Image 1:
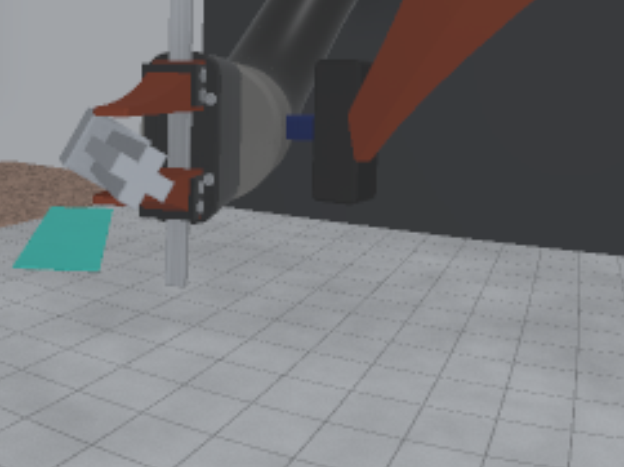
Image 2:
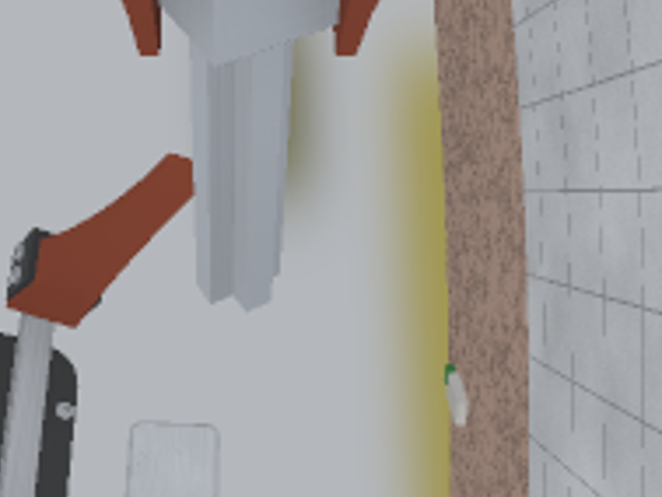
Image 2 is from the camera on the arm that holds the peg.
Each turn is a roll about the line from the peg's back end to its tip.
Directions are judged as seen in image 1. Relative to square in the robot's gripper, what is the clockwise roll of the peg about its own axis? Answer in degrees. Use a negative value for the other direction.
29.3
